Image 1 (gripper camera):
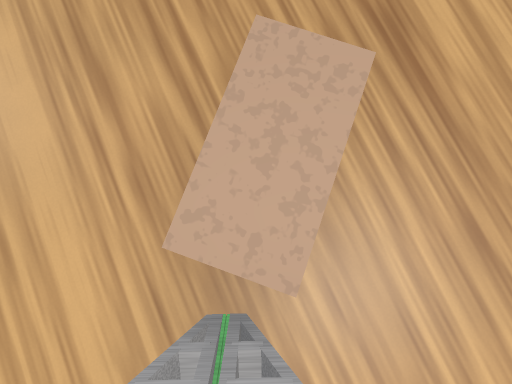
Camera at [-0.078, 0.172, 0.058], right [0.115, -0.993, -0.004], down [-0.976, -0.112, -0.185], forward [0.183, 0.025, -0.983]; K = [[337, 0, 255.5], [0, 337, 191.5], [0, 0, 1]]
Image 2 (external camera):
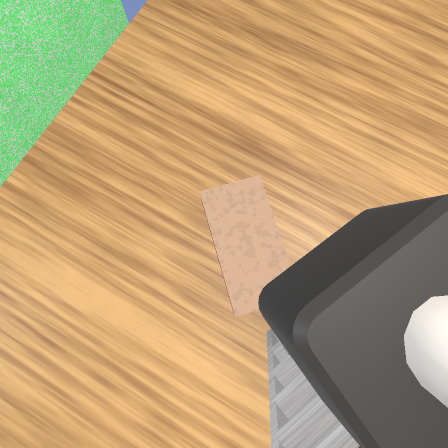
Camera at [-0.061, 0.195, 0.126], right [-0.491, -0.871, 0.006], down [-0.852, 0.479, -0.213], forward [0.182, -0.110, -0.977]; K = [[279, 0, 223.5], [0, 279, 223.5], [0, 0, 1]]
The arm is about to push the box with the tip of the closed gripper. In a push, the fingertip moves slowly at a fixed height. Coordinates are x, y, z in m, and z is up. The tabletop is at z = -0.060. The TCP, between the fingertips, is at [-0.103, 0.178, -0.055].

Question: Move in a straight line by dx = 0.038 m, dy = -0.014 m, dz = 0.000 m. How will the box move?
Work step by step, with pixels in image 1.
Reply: The push goes from [227, 330] to [282, 216].
In image 1, it goes mostly up.
The center of mass is at [272, 158]. Projected to the push's height, it's at [271, 165].
The push's line passes right of the center of mass.
Pushing up, right of the center of mass, turns it counterclockwise.
Answer: It slides, and turns counterclockwise by about 15° (seen from above).

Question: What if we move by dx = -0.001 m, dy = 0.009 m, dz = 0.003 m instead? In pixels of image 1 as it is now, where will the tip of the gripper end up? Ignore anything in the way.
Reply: [195, 333]

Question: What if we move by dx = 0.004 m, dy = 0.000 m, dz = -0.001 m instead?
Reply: [229, 317]

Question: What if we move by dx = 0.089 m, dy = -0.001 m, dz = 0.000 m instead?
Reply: [262, 74]

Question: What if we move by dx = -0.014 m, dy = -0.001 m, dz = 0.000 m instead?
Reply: [223, 378]

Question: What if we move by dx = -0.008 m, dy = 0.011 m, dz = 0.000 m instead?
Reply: [189, 351]
